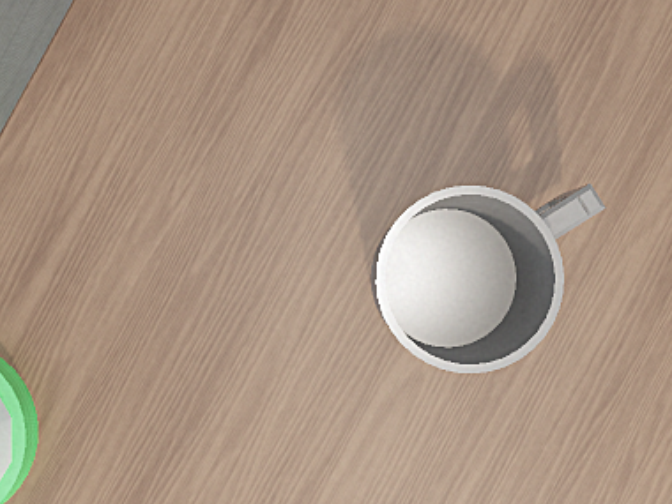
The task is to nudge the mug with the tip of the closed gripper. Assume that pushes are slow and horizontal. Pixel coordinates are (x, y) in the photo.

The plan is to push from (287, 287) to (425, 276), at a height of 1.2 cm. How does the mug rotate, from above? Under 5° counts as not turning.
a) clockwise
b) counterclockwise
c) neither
c
